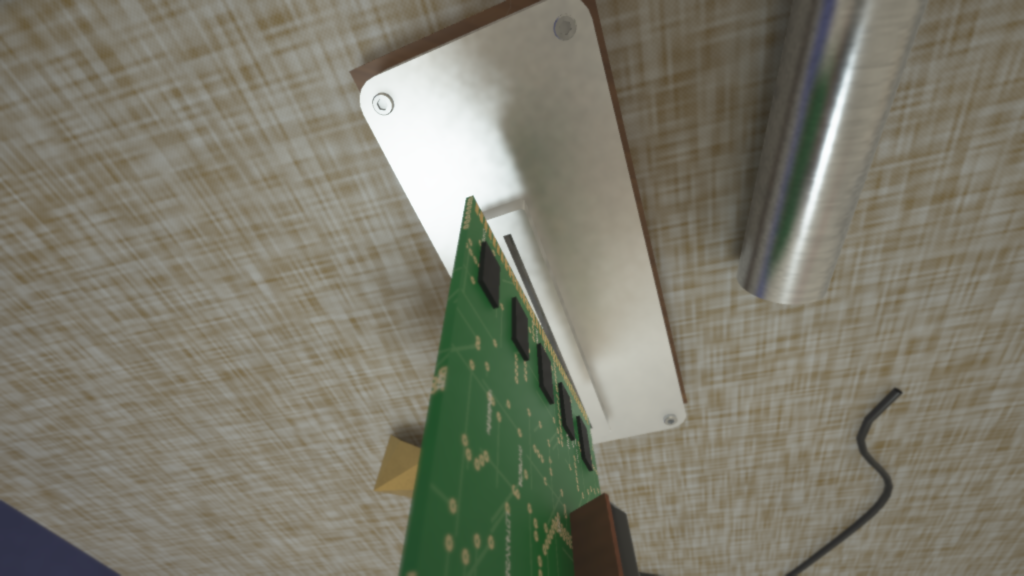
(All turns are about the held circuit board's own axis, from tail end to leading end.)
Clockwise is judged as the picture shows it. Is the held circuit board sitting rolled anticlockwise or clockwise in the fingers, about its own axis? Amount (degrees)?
27 deg clockwise
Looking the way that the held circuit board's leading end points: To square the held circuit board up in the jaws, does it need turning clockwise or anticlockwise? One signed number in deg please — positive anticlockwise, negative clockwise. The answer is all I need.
27
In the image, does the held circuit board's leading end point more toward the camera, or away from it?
Away
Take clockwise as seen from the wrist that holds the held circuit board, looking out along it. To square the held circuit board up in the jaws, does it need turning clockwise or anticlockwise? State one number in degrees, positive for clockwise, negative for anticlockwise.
-27
